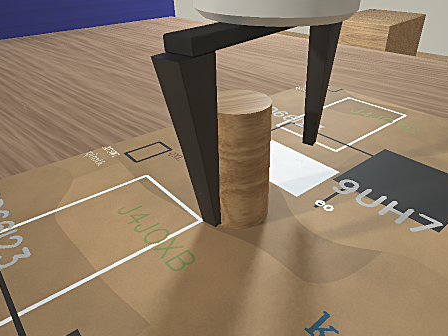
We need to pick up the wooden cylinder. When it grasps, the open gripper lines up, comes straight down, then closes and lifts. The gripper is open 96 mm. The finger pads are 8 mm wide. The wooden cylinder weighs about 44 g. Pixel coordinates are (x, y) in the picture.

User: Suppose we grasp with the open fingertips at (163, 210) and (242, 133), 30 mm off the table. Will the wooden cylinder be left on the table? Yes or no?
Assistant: Yes
